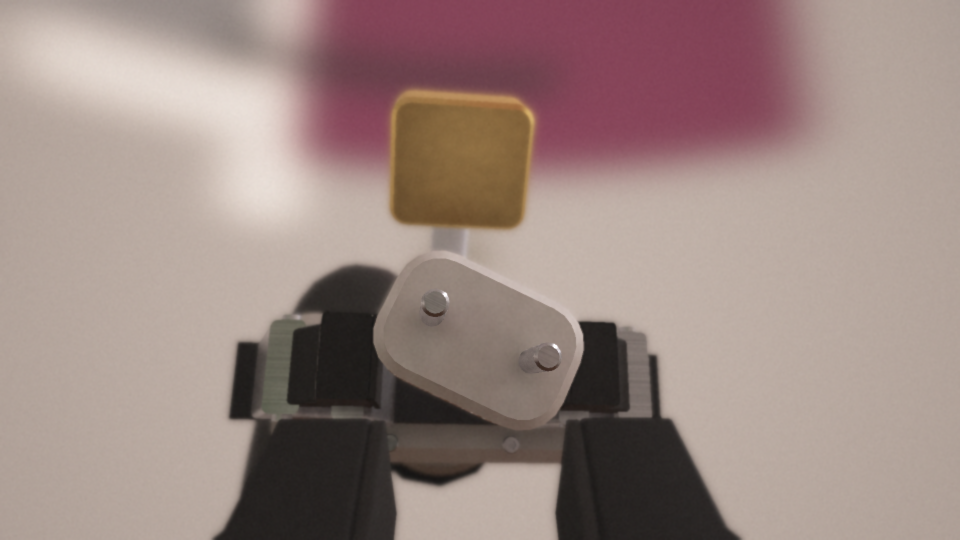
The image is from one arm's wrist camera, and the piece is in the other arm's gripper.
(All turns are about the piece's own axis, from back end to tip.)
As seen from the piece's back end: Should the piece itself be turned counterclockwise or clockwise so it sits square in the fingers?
Clockwise
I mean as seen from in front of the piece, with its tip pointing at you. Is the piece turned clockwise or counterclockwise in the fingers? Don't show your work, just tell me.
Clockwise
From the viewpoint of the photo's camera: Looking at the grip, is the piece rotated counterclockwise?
No
